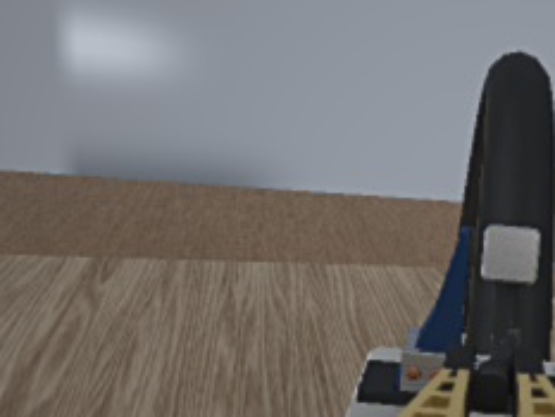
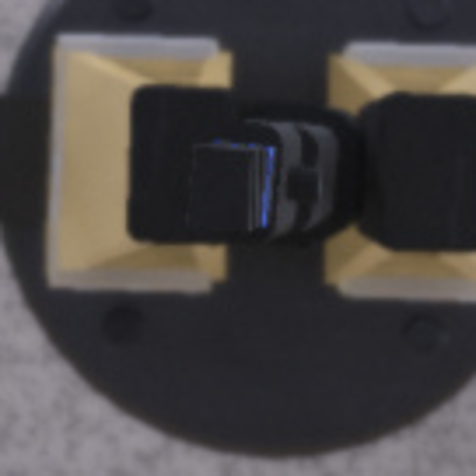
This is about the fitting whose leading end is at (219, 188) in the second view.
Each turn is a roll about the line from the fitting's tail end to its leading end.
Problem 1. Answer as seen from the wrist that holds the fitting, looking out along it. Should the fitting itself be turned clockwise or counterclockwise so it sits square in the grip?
clockwise
